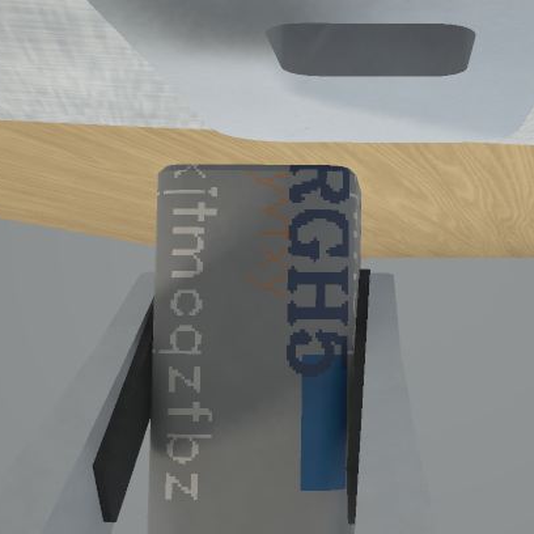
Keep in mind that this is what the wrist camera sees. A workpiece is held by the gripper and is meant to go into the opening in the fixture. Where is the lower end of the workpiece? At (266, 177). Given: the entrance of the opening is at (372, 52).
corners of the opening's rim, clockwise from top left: (260, 23), (479, 23), (464, 76), (285, 76)
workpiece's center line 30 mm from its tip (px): (259, 508)
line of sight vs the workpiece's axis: 82°
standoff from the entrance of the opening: 12 mm
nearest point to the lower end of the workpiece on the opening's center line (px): (371, 177)
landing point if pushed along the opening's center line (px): (268, 53)
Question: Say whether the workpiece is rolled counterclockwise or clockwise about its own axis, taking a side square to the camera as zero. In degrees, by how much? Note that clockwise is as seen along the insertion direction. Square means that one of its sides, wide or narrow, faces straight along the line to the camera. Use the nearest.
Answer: counterclockwise, 8°
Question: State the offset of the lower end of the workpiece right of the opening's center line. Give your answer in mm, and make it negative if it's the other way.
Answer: -10
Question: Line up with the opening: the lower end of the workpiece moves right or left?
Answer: right
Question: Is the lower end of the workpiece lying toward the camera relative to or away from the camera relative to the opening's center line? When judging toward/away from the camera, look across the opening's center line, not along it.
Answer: away
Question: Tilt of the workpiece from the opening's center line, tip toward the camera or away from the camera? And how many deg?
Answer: 0°
